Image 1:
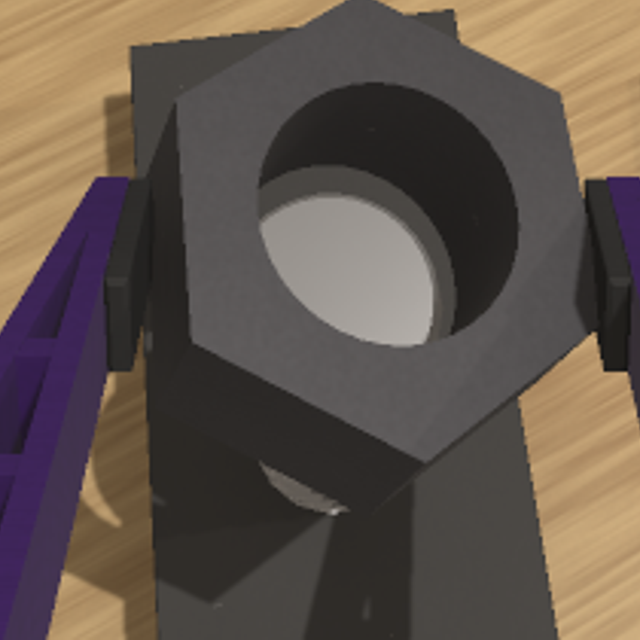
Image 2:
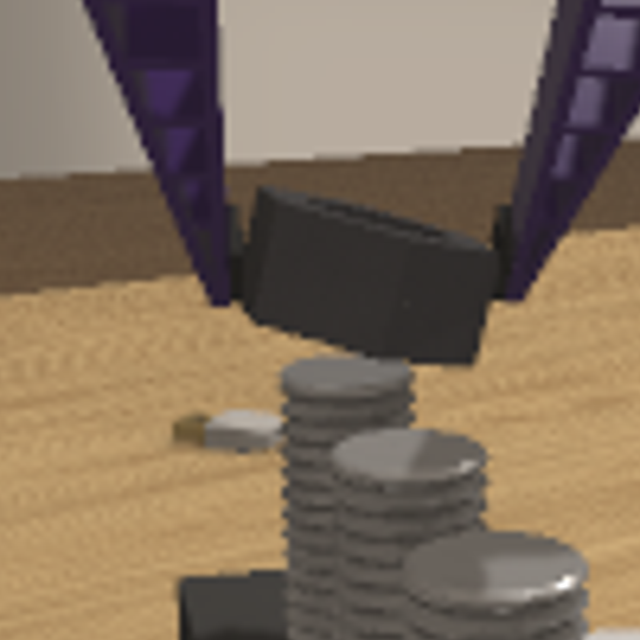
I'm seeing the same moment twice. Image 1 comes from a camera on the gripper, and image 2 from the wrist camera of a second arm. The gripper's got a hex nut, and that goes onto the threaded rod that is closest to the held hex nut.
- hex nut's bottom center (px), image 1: (337, 282)
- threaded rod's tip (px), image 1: (329, 299)
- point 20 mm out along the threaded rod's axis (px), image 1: (325, 241)
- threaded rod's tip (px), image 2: (347, 369)
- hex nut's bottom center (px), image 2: (352, 334)
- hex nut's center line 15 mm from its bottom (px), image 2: (372, 249)
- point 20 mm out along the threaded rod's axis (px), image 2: (345, 255)
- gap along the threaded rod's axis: 6.3 mm
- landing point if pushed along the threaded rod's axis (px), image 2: (352, 369)
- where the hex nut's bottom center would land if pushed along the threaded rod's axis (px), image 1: (338, 299)
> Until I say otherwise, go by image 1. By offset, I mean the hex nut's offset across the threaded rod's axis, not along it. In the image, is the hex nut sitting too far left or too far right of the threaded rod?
Right
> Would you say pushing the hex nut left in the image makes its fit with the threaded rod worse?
No
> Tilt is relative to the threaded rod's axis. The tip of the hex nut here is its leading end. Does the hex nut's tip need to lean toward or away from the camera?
It needs to lean away from the camera.
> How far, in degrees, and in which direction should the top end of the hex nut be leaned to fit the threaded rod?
14.7° to the left
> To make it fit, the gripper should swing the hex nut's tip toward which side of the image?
Right
